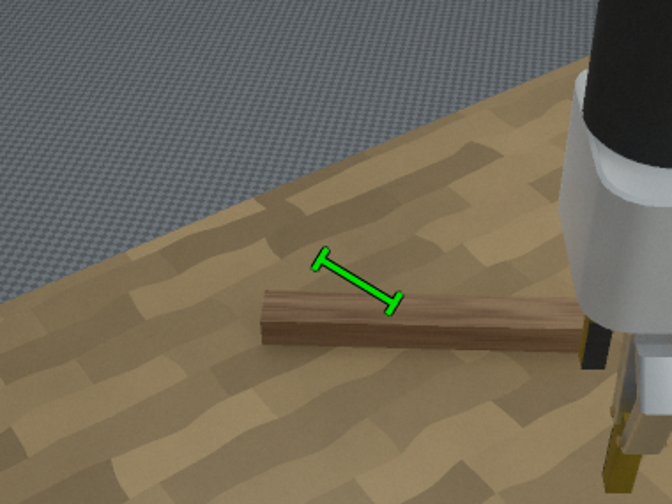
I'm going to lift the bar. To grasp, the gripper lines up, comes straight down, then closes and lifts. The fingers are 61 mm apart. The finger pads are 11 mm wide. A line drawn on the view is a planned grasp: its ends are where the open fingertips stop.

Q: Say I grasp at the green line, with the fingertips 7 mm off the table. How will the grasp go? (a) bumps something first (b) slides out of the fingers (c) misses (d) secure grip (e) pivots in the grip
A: a
